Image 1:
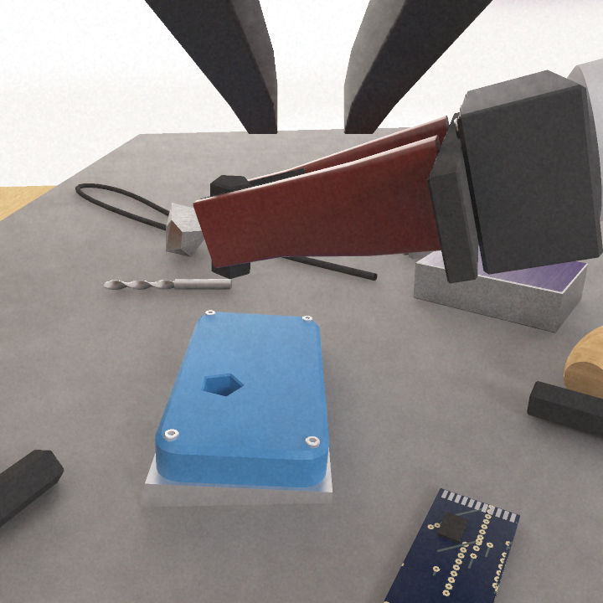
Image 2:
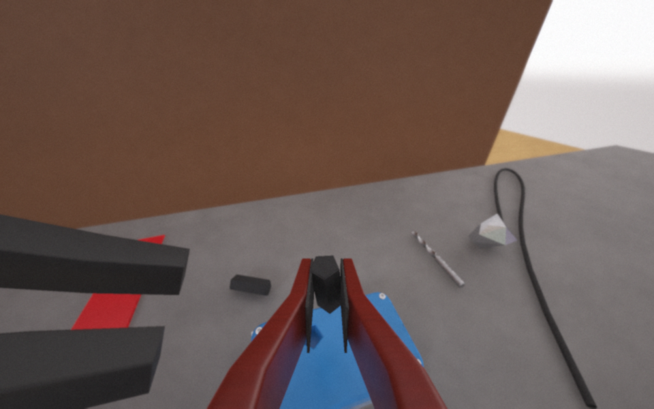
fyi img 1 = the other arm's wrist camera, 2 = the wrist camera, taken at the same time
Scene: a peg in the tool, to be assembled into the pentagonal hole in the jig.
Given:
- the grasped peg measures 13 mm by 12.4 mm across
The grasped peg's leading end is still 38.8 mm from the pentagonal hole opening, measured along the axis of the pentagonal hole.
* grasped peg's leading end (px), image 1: [231, 270]
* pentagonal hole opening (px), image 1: [221, 384]
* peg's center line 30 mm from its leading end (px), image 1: [231, 186]
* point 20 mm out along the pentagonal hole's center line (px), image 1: [222, 333]
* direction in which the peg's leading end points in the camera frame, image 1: [-0.07, 0.86, 0.51]
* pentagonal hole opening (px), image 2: [311, 335]
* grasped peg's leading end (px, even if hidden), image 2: [329, 301]
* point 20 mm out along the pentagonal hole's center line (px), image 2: [310, 320]
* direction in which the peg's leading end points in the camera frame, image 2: [0.08, 0.77, 0.63]
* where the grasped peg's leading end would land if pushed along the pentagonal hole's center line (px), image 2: [327, 333]
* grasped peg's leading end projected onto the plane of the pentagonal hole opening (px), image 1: [229, 369]
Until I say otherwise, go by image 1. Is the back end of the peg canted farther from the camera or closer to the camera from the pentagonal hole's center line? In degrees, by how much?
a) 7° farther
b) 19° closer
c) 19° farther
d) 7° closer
d
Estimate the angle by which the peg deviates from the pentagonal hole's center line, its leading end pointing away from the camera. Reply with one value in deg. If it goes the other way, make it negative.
7
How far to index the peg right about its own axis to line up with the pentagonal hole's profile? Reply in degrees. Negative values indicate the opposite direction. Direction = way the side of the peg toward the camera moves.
16
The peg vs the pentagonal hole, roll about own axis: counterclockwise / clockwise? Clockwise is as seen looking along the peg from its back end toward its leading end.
clockwise
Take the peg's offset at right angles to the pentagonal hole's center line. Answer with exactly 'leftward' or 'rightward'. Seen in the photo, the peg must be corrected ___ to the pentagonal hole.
leftward
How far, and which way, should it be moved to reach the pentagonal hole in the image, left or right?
2.7 mm left
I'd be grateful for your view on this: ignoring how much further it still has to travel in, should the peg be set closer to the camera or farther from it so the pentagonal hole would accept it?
closer
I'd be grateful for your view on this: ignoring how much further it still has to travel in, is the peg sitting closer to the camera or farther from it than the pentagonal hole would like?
farther
